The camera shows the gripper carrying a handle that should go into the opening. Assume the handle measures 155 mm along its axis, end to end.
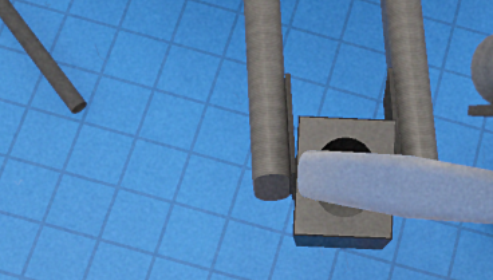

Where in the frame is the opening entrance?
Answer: (345, 177)
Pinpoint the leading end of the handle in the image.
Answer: (305, 173)
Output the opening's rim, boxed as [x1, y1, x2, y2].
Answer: [315, 137, 374, 216]
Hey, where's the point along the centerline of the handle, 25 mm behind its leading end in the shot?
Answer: (343, 178)
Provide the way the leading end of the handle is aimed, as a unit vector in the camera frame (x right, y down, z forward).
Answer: [-0.32, -0.02, 0.95]
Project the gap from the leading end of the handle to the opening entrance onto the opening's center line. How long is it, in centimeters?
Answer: Unclear when looking along the axis: roughly 0.7 to 3.3 cm. A side view would help.
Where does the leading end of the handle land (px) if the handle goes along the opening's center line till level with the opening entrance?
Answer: (306, 184)
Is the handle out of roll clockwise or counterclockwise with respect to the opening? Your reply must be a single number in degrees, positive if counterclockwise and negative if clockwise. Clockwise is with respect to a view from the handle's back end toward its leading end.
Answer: 1
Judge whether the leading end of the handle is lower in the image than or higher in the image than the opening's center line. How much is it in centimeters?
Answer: 0.2 cm lower
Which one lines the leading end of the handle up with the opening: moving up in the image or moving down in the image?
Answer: Up
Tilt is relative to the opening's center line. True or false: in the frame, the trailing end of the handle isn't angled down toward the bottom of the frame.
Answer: False
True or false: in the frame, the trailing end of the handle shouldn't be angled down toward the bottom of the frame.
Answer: True
